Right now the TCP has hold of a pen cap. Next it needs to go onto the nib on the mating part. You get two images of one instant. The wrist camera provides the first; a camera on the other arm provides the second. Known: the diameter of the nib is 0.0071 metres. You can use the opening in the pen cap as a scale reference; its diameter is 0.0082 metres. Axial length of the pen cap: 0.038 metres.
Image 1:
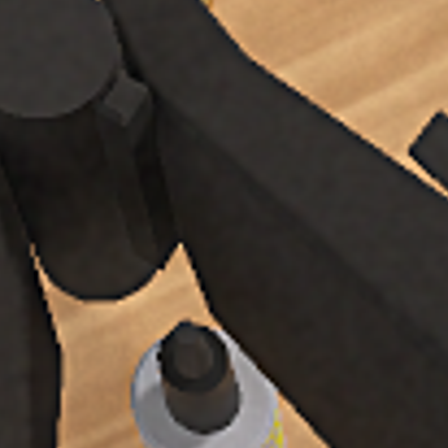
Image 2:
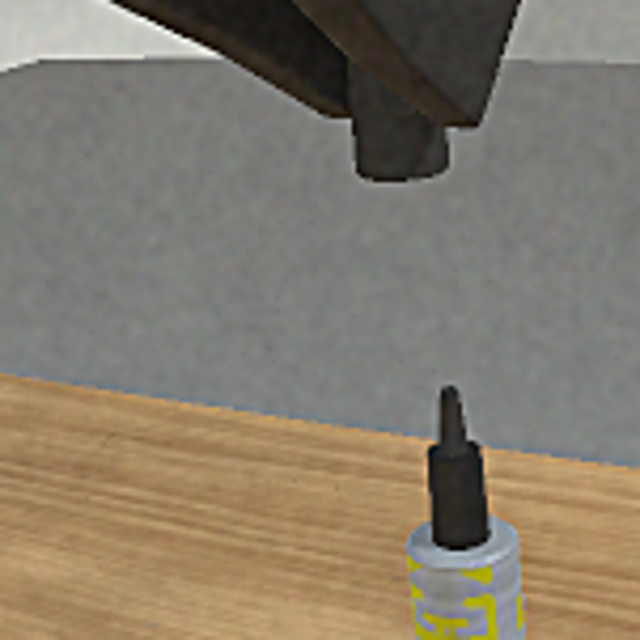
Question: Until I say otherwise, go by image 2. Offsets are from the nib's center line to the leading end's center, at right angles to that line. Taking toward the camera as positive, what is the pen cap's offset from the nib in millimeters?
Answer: -3.7 mm
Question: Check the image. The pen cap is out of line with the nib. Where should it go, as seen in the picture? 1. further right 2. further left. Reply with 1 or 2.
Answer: 1
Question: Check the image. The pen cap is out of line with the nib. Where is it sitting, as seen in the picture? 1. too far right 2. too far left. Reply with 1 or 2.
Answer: 2
